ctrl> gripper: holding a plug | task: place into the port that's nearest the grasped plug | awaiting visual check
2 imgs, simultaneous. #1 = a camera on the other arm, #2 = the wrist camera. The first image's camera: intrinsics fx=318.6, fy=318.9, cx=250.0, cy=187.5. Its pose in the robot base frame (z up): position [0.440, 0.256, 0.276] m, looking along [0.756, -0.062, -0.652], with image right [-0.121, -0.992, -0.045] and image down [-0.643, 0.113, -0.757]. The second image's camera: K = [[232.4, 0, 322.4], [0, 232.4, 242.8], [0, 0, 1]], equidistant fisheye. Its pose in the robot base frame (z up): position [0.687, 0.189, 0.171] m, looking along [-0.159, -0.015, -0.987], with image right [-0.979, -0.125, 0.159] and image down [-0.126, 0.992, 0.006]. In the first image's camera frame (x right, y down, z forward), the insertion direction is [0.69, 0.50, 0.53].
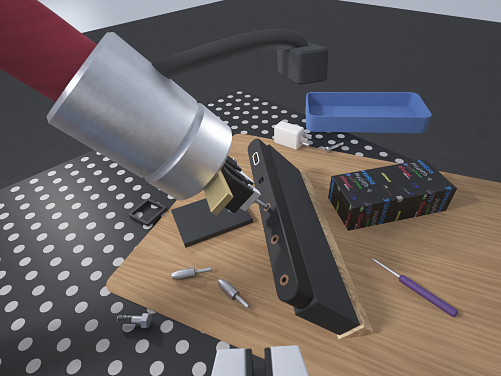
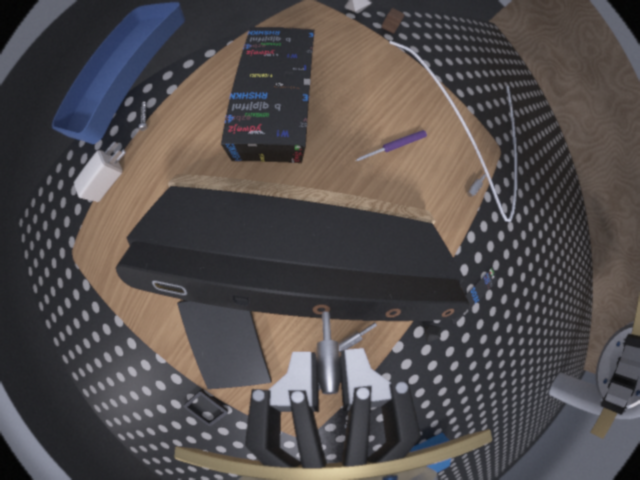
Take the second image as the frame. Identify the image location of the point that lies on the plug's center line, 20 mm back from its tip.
x=327, y=348
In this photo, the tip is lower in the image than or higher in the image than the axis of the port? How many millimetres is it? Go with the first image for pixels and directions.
Lower, 0.7 mm
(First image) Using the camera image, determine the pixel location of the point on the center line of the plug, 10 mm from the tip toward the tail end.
x=259, y=202
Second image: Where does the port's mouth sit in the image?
x=321, y=309
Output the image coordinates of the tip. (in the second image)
x=325, y=312
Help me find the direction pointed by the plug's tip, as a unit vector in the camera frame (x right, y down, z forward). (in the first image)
[0.70, 0.48, 0.53]
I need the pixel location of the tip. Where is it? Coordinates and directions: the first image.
x=266, y=207
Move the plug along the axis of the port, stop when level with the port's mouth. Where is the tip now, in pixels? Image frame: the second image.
x=325, y=309
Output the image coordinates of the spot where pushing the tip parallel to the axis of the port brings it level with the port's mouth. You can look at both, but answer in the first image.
x=267, y=208
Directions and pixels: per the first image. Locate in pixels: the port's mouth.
x=267, y=207
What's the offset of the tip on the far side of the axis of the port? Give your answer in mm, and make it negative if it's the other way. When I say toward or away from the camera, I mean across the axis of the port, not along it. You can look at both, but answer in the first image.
-2.1
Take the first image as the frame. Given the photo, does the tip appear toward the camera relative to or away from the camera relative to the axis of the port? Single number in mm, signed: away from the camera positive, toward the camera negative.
-2.1
